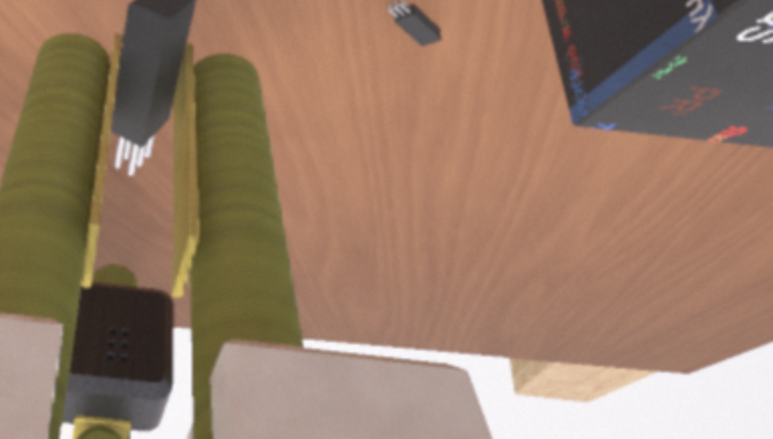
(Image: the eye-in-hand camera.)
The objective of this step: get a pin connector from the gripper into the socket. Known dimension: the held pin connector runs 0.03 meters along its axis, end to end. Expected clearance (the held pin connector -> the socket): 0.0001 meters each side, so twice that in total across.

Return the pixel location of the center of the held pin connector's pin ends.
(132, 160)
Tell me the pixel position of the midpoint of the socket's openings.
(118, 344)
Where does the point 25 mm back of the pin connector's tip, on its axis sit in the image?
(157, 31)
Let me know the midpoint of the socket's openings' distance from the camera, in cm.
13.7 cm
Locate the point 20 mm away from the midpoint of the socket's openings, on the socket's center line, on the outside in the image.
(130, 286)
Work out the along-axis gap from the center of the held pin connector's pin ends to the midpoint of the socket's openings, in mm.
44.8 mm
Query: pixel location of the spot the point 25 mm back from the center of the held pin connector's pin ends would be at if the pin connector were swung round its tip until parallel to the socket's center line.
(154, 36)
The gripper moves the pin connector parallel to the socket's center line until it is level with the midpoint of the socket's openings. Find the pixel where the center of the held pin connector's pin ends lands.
(105, 310)
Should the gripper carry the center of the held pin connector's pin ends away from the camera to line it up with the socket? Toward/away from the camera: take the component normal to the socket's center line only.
no
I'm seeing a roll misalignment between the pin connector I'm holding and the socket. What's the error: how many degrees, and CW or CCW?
29° CW
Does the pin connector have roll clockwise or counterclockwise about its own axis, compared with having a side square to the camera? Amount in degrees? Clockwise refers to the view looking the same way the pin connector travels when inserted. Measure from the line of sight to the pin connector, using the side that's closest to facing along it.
clockwise, 24°
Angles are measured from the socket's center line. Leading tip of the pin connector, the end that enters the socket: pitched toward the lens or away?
Toward the lens
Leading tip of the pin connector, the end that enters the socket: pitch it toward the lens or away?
Away
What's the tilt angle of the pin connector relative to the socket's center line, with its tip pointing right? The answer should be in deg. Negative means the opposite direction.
-1
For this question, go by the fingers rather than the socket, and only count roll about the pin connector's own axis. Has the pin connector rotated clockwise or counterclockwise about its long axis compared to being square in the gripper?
clockwise
